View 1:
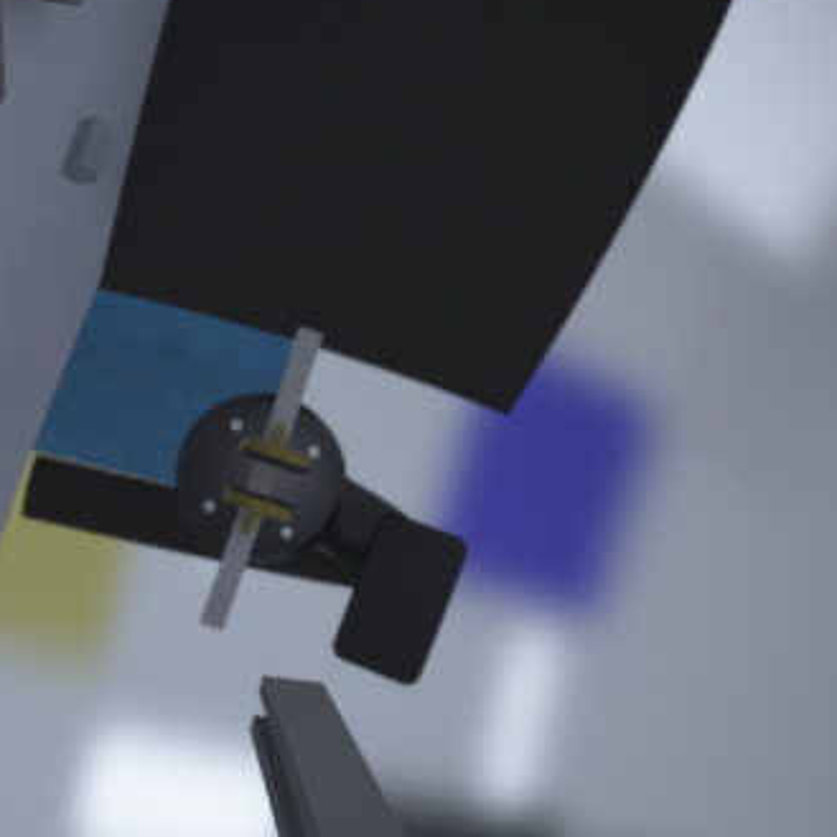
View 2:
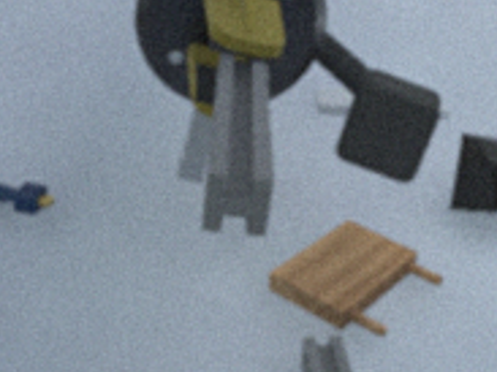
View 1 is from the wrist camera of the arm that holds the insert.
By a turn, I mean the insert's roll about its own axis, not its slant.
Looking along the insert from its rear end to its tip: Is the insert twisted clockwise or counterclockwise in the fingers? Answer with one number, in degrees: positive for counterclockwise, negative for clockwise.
-9

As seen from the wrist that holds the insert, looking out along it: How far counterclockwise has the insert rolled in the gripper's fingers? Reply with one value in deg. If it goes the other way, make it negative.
-9

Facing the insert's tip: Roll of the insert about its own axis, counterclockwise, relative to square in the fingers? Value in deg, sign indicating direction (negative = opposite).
9
